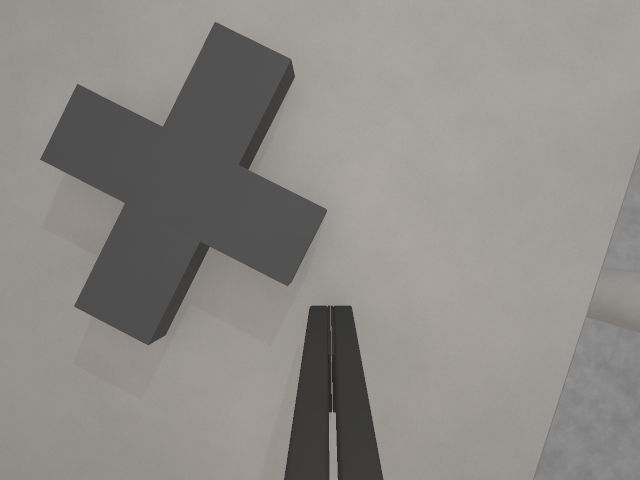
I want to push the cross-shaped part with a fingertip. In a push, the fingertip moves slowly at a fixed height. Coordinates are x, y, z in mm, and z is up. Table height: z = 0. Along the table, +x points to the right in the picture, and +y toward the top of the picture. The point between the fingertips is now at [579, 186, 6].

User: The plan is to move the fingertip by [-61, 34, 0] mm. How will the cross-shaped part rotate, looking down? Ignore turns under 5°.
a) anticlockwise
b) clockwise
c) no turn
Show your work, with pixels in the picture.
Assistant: The push goes from [330, 328] to [159, 230].
In the picture, it goes mostly left.
The center of mass is at [188, 186].
The push's line passes below the center of mass.
Pushing left, below the center of mass, turns it clockwise.
Answer: b
